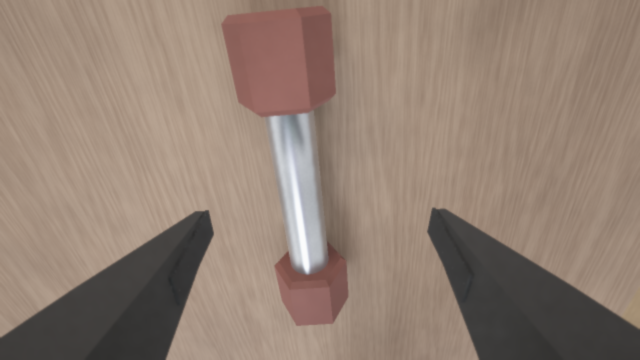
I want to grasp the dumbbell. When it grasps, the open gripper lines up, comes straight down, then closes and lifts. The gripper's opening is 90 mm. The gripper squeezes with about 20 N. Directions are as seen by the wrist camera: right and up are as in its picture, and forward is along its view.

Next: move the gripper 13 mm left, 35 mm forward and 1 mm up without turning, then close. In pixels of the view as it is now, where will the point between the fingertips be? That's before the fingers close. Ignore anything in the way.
[295, 210]

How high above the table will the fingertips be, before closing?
32 mm

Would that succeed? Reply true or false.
false

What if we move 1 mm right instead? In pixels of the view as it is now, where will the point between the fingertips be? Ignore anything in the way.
[322, 220]

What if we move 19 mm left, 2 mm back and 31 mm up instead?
[274, 146]

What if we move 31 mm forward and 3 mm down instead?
[320, 219]

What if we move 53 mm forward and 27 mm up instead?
[320, 163]
